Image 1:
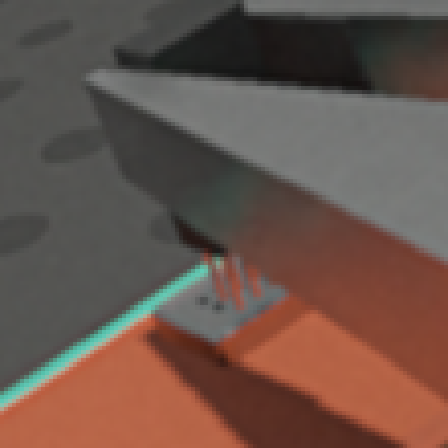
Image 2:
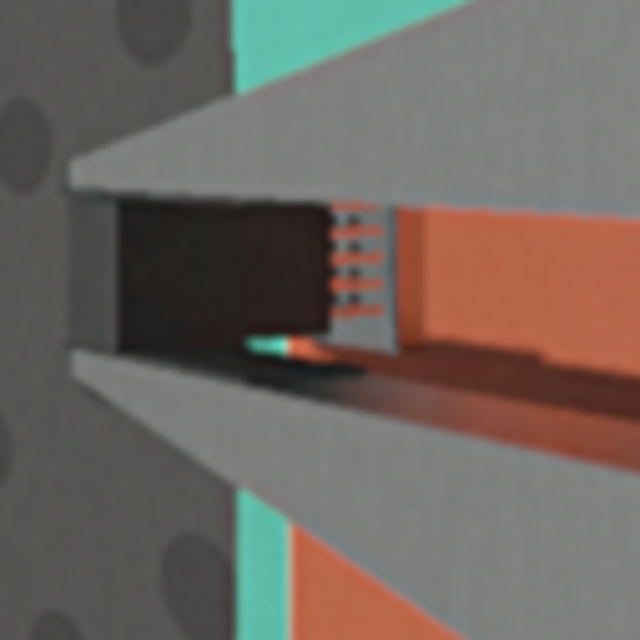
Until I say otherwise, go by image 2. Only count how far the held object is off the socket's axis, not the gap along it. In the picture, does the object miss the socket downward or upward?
It misses downward in the picture.

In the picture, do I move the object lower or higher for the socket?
Move it higher in the picture.

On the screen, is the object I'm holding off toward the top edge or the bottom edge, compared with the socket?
bottom

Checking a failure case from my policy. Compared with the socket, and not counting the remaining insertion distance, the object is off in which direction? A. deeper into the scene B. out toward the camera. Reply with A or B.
B

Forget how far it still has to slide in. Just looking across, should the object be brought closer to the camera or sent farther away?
farther away

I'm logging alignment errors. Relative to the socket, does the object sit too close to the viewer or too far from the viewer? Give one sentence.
It sits too close to the viewer.

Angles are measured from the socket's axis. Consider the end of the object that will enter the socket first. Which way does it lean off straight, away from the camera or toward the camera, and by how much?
Away from the camera, 3°

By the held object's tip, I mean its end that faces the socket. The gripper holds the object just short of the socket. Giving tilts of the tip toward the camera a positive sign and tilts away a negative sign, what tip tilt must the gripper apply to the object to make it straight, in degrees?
+3°

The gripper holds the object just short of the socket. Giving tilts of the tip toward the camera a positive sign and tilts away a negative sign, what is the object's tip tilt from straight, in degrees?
-3°
